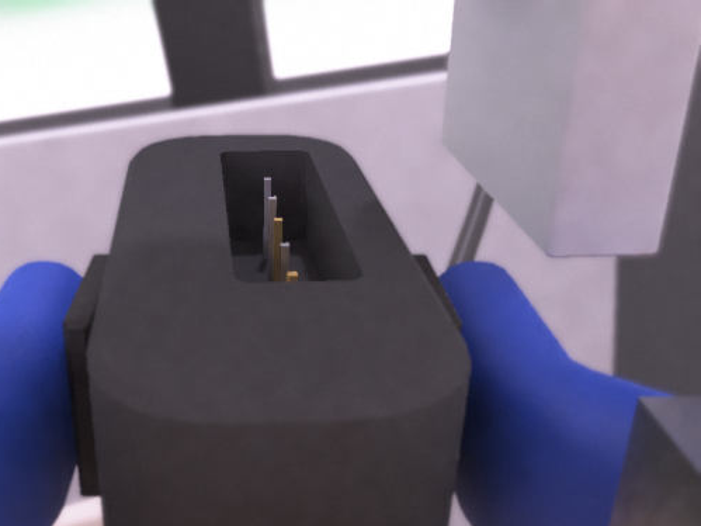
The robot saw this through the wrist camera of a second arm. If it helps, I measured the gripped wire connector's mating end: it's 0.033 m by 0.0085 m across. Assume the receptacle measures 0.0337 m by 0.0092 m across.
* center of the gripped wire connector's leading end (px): (529, 189)
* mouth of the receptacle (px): (278, 203)
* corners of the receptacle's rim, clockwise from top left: (219, 151), (307, 150), (365, 280), (234, 283)
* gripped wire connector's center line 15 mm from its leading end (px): (552, 13)
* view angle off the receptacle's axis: 71 degrees
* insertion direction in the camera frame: [0.00, 0.89, 0.45]
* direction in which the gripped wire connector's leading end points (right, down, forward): [0.01, 0.90, 0.45]

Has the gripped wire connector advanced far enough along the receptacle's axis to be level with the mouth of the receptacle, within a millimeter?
yes
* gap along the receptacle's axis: 0.3 mm

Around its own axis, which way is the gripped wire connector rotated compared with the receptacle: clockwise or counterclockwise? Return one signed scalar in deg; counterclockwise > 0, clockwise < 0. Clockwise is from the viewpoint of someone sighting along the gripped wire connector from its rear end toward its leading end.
-1

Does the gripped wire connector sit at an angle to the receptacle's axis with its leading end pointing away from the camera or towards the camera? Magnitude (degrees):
0 degrees

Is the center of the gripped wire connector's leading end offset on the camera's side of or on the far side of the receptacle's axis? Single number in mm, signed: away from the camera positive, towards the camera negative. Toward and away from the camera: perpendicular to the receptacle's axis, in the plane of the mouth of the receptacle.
7.0

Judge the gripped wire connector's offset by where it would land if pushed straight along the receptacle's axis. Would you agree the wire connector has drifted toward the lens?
No

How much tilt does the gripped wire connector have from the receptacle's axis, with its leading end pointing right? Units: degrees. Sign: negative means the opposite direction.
1
